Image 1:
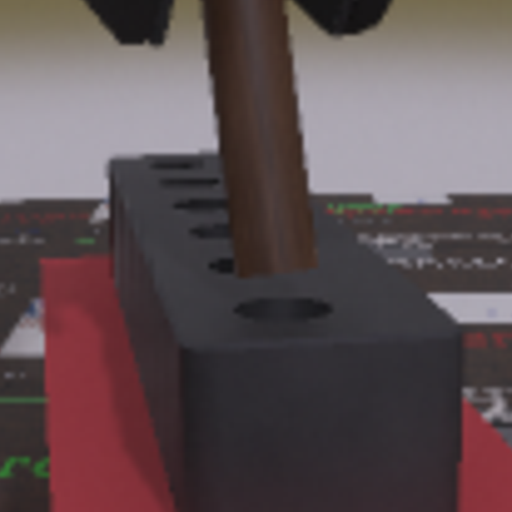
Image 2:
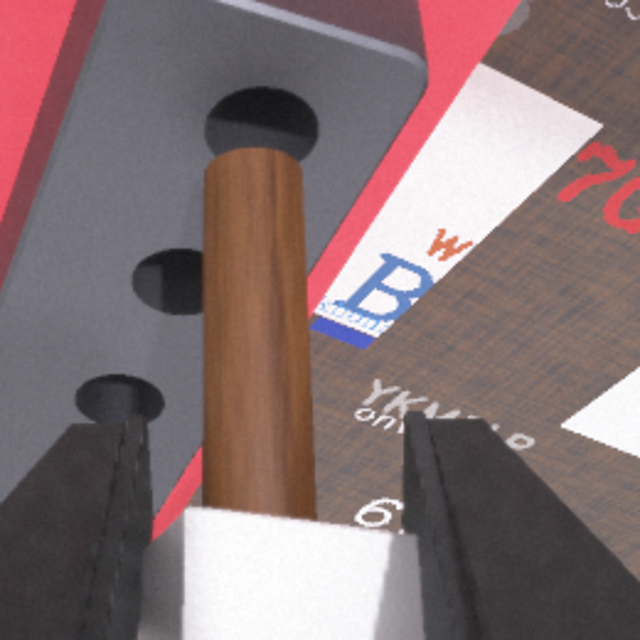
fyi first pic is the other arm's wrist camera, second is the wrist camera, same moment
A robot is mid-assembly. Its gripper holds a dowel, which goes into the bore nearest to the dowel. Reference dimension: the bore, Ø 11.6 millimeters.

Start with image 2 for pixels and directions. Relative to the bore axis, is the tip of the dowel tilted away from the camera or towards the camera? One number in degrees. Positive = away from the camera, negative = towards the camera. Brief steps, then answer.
Tip at (253, 176)
30 mm back along its center line: (258, 457)
If it were straight, that would be at (254, 422)
The difference has a component of 41.7 px away from the camera
At about 6.63 px/mm, that's 41.7 / 6.63 = 6.3 mm
Its rear end leans asin(6.3 / 30) = 12° that way, so its tip points towards the camera
Answer: -12

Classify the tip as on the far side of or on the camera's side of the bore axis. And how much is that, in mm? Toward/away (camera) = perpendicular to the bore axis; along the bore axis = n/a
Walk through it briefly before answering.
Image 2: tip at (253, 176), bore at (261, 131)
Image 1: tip at (277, 272), bore at (283, 308)
Let g be the gap along the axis, d the offset away from image 2's camera, and s the offset to the right in image 2
s ≈ -0.9 mm
In image 2 it looks 4.4 mm out along the axis: 0.66 g + 0.75 d = 4.4
In image 1 it looks 4.3 mm out along the axis: 0.97 g + 0.21 d - 0.13 s = 4.3
Solving: g = 3.8 mm, d = 2.6 mm
Answer: far side, 2.6 mm

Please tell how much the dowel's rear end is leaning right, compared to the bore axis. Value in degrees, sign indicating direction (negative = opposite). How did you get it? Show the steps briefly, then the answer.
Tip at (253, 176)
30 mm back along its center line: (258, 457)
If it were straight, that would be at (254, 422)
The difference has a component of 3.3 px right
At about 11.59 px/mm, that's 3.3 / 11.59 = 0.3 mm
Its rear end leans asin(0.3 / 30) = 1° that way, so its tip points left
Answer: 1

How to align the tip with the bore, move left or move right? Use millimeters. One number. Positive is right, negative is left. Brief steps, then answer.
Tip at (253, 176), bore at (261, 131)
Gap along the axis ≈ 3.8 mm
Pushed straight in, it lands at (253, 150)
Its miss has a component of 8.5 px left
Scale that way ≈ 9.89 px/mm
Offset = 8.5 / 9.89 = 0.9 mm
Answer: 0.9

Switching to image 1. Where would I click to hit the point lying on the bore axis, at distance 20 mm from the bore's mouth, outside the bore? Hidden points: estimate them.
(281, 138)

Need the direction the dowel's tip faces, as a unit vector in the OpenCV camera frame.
[0.12, 0.98, 0.17]

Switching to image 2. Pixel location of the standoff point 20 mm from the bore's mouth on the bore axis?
(263, 279)

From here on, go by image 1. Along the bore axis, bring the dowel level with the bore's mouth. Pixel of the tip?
(277, 303)

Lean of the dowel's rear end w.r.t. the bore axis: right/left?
left

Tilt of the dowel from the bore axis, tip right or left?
right
